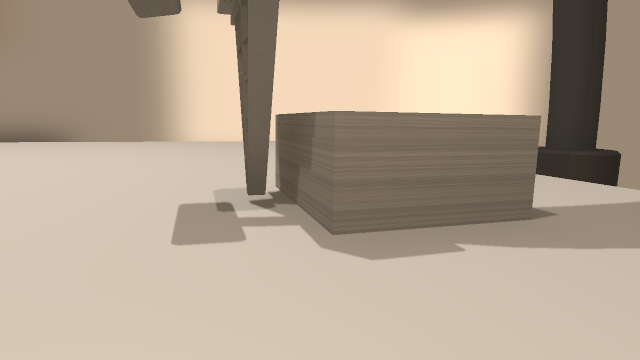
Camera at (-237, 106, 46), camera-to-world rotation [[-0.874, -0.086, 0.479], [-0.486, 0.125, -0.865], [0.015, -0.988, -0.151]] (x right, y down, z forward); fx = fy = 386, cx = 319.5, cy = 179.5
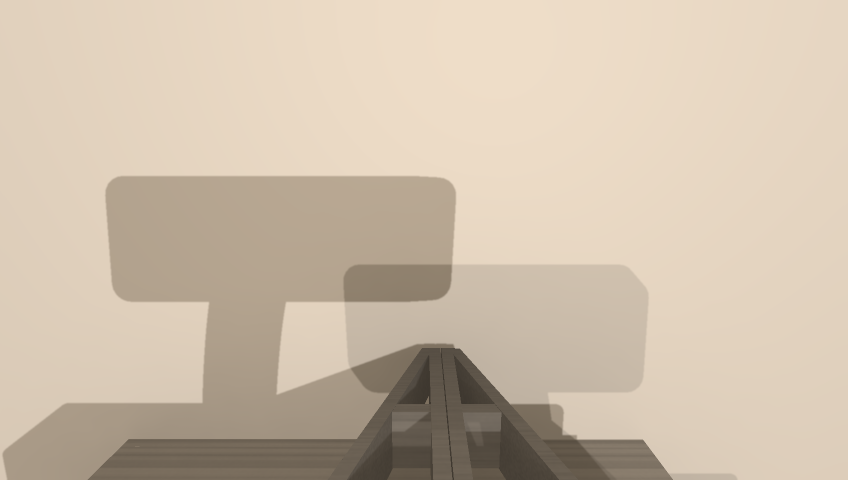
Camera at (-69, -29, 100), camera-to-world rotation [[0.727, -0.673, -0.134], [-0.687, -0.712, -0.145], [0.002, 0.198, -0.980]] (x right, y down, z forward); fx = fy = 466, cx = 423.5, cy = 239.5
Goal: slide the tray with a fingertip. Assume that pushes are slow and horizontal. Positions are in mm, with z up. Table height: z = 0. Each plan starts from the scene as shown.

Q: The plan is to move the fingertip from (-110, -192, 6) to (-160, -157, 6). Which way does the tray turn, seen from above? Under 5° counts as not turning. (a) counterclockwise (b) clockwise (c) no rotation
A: b

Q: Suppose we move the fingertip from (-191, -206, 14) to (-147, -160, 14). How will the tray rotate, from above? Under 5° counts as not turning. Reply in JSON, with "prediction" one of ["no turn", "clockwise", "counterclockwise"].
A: {"prediction": "counterclockwise"}

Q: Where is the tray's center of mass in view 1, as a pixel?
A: (380, 168)
